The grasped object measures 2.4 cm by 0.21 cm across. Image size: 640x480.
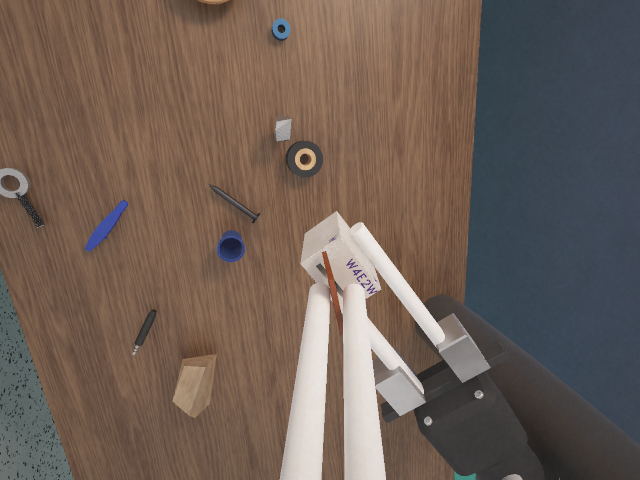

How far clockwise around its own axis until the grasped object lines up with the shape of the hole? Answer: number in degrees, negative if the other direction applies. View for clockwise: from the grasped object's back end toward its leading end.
-26
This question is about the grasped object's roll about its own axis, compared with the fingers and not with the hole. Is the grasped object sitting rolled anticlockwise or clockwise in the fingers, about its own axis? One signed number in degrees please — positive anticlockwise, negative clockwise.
12
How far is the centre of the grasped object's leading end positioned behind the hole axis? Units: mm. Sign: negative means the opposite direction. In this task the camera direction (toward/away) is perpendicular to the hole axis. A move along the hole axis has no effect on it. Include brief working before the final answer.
Leading end at (328, 274), hole at (333, 283)
Gap along the axis ≈ 2.0 mm
Pushed straight in, it lands at (328, 273)
Its miss has a component of 10.3 px toward the viewer
Scale that way ≈ 1.88 px/mm
Offset = 10.3 / 1.88 = 5.5 mm
Answer: -5.5
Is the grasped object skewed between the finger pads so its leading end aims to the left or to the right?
left
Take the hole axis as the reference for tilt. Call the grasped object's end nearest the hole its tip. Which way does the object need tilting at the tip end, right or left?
Right
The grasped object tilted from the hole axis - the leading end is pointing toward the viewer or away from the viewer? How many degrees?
4° away
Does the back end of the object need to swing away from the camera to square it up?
Yes
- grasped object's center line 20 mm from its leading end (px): (333, 294)
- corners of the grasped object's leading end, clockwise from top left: (321, 251), (326, 250), (335, 297), (331, 298)
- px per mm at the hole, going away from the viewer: 1.9
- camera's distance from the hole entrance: 16.7 cm
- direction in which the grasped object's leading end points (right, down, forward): [-0.09, -0.28, 0.95]
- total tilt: 6°
